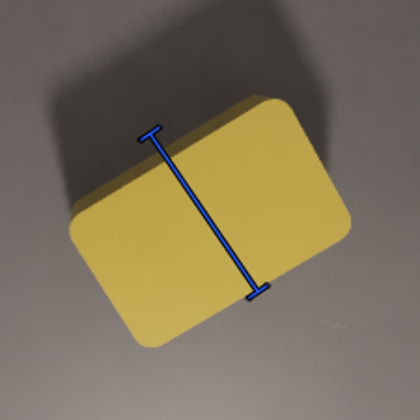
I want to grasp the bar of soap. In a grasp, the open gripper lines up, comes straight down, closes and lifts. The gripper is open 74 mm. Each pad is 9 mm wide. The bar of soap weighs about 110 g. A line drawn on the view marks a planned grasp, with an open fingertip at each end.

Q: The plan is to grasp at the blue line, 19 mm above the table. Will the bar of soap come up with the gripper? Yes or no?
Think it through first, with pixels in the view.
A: Open fingertips: [150, 133] and [257, 291]
Way in: clear.
The fingers overlap it by 8 mm from their tips.
Width at the pads: 59 mm
Once gripped, the pads press on it head-on.
Weight: about 110 g
Center of mass: [205, 219], 1 mm horizontally from the middle of where it's gripped
The pads can hold that.
Answer: Yes
